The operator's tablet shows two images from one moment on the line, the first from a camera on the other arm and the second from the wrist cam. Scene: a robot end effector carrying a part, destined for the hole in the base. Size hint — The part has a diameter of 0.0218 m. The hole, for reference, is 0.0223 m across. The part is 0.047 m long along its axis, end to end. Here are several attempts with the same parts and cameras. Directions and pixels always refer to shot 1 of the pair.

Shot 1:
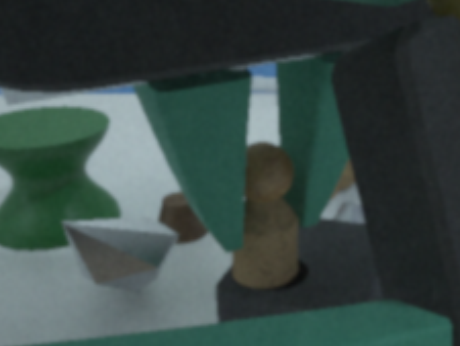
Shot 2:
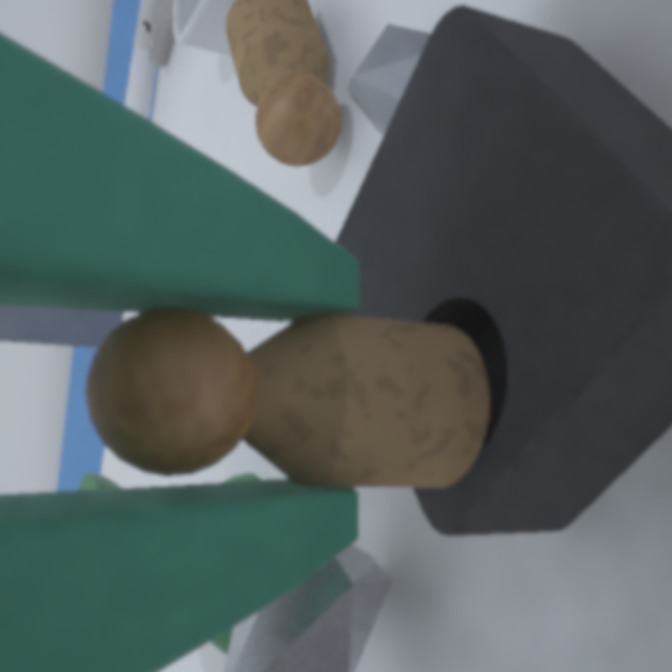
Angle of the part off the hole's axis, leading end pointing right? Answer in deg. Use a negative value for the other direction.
0

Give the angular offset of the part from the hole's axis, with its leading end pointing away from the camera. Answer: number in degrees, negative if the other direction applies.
-1

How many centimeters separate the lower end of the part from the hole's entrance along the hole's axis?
0.1 cm

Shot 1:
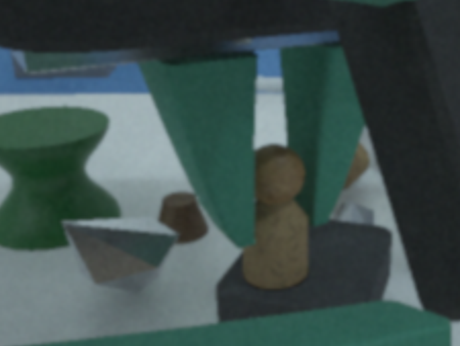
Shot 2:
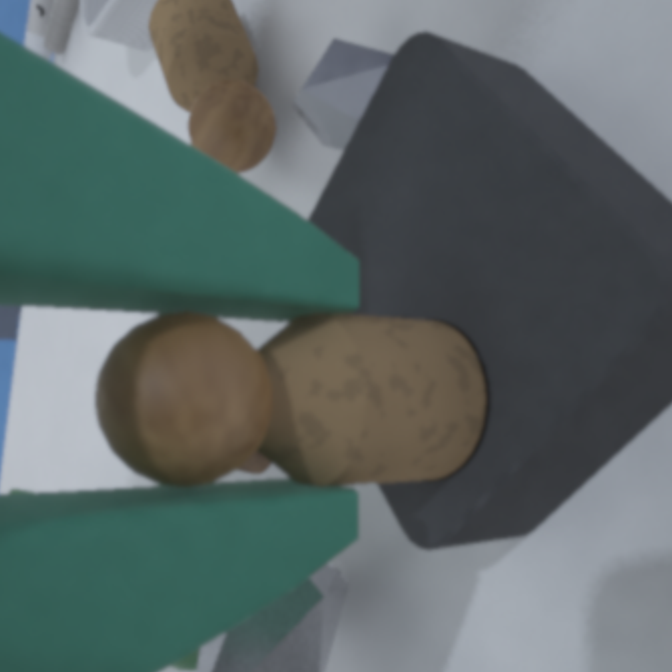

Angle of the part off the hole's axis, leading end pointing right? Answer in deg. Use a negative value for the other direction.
0

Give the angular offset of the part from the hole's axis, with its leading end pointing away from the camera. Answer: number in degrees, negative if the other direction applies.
0

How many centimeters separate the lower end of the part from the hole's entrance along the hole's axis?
0.0 cm
